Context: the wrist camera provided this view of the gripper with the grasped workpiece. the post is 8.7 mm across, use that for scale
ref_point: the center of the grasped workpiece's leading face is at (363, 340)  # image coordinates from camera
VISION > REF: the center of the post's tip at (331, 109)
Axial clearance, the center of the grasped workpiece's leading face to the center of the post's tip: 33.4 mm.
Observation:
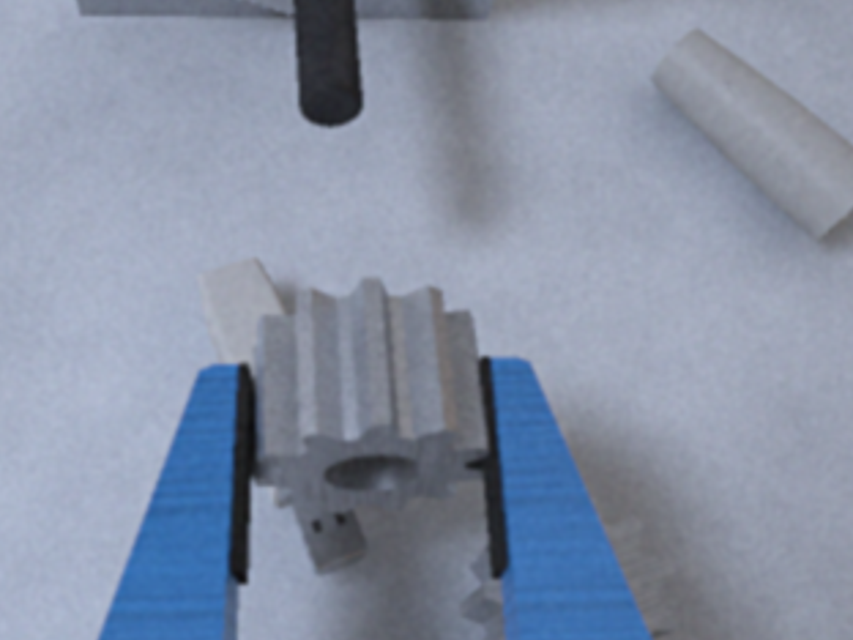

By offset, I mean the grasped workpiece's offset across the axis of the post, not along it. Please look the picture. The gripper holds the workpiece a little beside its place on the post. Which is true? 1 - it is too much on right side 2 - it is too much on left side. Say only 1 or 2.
1
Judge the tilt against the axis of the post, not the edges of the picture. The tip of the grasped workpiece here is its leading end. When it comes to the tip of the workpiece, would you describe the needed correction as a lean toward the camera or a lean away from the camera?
Toward
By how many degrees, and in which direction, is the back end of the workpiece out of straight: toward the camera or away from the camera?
4°, toward the camera
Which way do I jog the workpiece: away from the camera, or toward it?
toward
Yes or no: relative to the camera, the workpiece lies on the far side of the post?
Yes
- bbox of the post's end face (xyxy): [303, 89, 359, 127]
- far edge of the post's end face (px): (333, 127)
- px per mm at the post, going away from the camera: 5.1
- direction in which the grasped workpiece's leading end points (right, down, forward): [-0.06, -0.90, 0.44]
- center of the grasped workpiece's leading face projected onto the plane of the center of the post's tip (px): (346, 113)
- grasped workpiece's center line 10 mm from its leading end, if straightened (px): (369, 418)
